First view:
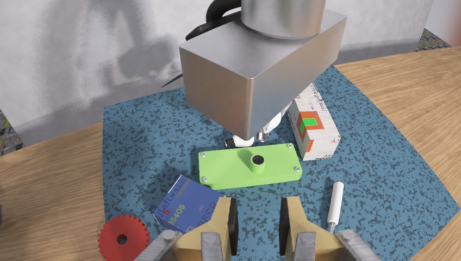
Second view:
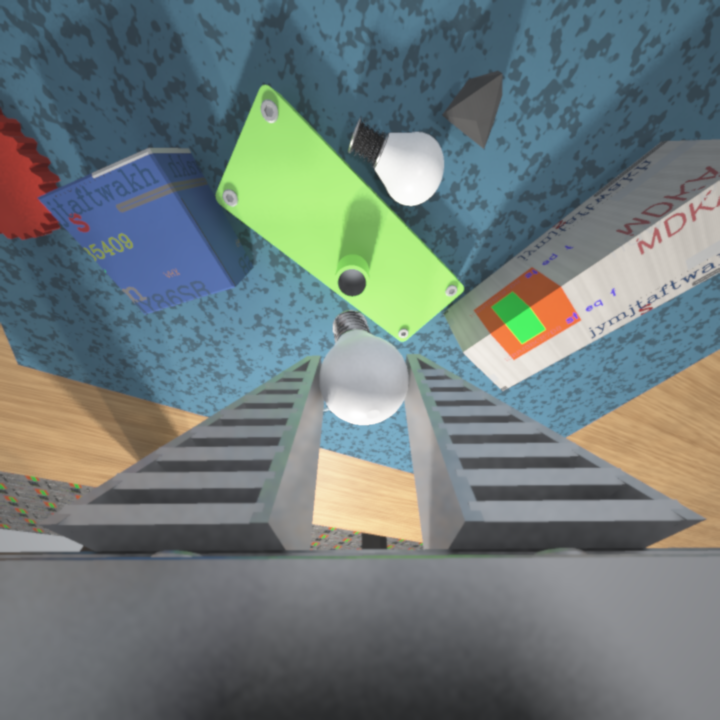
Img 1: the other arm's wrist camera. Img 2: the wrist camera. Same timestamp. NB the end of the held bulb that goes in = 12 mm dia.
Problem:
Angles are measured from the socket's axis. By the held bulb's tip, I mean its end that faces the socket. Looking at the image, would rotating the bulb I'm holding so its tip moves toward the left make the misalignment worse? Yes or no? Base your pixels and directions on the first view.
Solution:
Yes

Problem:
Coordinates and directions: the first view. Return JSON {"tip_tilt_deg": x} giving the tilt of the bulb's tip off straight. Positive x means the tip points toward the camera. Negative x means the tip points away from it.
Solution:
{"tip_tilt_deg": 7}

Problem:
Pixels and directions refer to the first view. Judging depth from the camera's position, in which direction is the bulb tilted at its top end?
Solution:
Away from the camera's position
